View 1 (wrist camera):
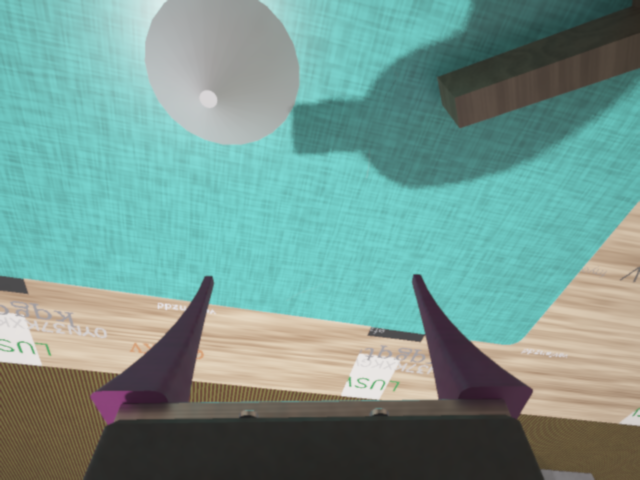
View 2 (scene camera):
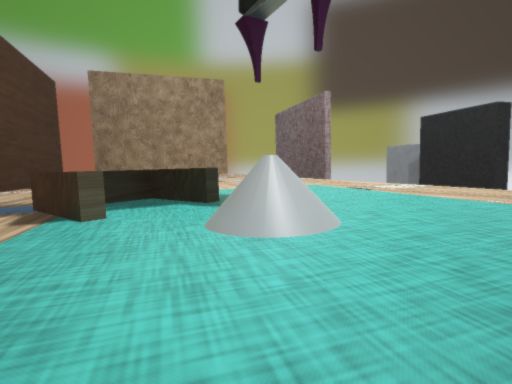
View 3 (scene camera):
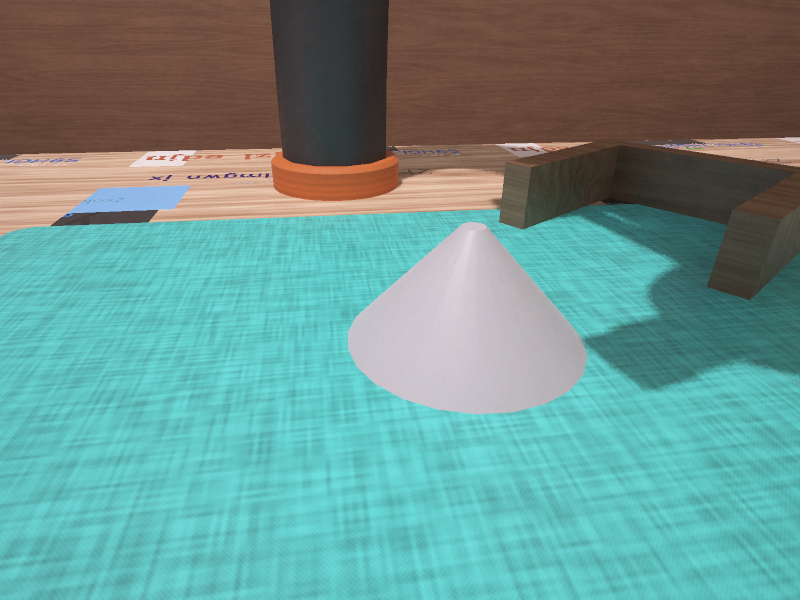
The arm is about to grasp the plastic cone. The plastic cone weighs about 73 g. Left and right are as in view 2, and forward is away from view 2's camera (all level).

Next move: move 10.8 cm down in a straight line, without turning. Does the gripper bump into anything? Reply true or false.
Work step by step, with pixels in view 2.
Path of the gripper's tip: (283, 68) to (286, 199)
Height above the table: 11.3 cm to 0.5 cm
Nothing is in the way.
Answer: false
